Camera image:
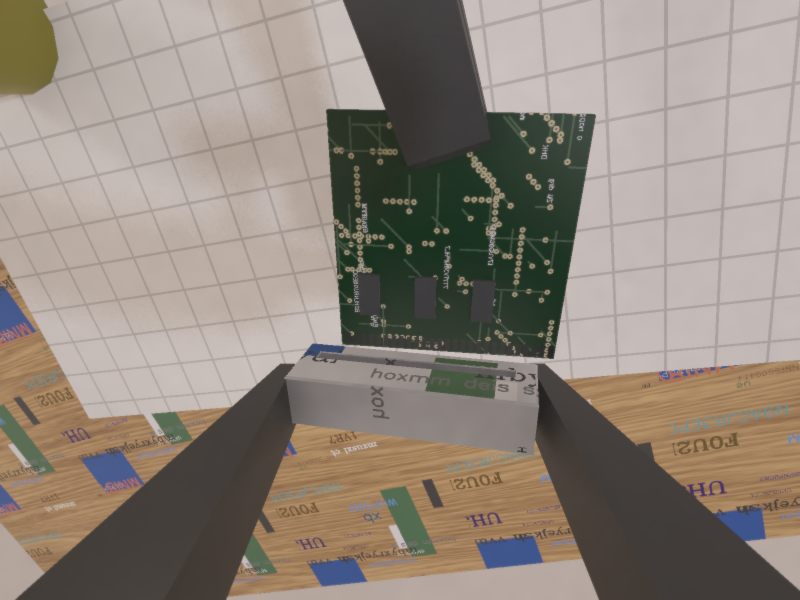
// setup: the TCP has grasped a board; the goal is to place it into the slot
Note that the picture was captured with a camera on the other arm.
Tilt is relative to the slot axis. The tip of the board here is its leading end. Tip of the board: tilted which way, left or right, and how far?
2° to the left
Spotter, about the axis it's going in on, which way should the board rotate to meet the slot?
Clockwise
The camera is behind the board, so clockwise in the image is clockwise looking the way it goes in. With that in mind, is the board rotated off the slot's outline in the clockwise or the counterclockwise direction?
It's rotated off in the counterclockwise direction.
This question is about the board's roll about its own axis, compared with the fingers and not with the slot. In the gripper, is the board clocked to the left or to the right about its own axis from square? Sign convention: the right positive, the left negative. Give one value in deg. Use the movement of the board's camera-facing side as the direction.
4
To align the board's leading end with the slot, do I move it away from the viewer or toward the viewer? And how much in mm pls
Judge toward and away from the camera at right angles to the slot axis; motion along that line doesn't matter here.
away, 6.0 mm
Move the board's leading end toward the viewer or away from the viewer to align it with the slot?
away
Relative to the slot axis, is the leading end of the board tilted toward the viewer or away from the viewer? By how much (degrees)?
away, 1°
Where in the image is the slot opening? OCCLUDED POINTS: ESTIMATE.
(413, 363)
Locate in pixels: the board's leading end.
(445, 350)
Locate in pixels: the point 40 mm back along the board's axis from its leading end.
(453, 198)
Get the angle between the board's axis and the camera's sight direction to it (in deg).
58°
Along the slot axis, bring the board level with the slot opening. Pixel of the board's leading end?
(445, 375)
